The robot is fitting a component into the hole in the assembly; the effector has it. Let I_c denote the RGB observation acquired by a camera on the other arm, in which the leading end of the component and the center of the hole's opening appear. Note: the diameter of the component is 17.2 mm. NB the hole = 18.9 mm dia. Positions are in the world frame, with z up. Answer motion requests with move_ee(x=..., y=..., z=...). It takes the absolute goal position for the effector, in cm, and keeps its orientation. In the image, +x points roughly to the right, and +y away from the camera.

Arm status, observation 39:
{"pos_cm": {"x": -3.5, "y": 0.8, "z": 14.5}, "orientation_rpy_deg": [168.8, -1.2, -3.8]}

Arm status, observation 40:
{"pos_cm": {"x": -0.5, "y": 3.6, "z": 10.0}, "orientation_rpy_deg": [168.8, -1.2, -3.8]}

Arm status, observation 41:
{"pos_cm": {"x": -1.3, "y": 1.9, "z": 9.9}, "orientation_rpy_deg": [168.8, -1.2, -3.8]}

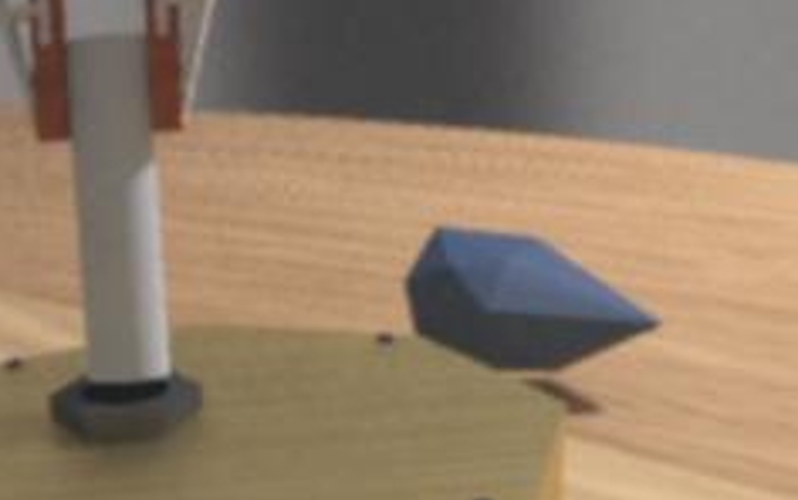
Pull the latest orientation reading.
[168.8, -1.2, -3.8]

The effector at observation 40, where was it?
{"x": -0.5, "y": 3.6, "z": 10.0}
